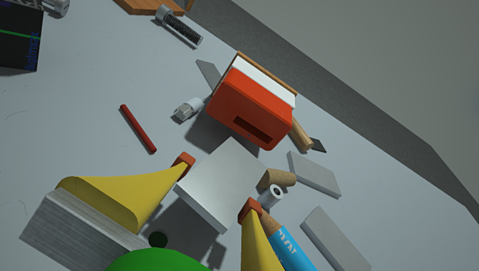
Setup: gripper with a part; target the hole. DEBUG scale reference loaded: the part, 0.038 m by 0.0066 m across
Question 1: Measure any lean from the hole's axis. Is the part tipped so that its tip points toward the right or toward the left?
Its tip points toward the right.
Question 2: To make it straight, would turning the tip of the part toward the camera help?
Yes
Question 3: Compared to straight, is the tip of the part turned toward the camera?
No
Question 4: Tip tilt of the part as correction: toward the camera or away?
As correction, the tip should be tilted 6° toward the camera.
